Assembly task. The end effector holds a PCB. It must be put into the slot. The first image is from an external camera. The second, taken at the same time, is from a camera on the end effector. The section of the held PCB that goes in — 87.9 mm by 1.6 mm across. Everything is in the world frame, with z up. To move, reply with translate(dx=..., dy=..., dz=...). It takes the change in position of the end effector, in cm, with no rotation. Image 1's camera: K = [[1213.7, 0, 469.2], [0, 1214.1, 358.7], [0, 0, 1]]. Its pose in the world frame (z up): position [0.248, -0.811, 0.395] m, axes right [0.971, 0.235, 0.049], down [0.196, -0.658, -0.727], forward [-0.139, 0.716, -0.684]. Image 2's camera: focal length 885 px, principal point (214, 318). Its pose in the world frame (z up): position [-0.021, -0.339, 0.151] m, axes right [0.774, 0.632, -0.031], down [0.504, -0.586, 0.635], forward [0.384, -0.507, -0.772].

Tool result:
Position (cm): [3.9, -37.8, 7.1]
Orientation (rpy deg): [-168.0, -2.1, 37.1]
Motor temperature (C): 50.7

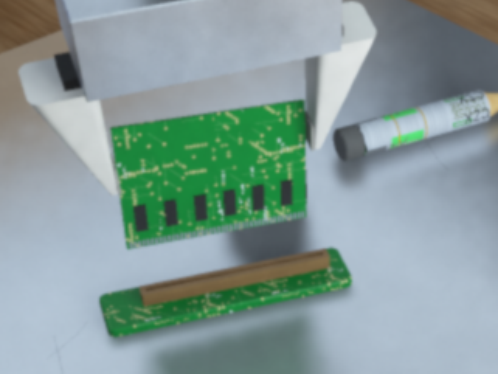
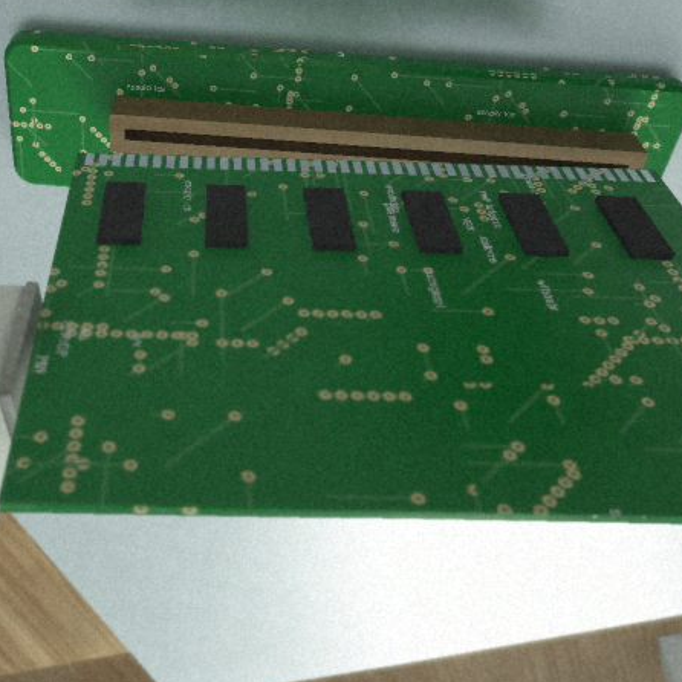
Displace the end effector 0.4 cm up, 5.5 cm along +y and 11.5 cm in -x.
translate(dx=-11.5, dy=5.5, dz=0.4)

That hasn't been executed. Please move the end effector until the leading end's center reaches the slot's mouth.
translate(dx=0.9, dy=-0.4, dz=-1.9)
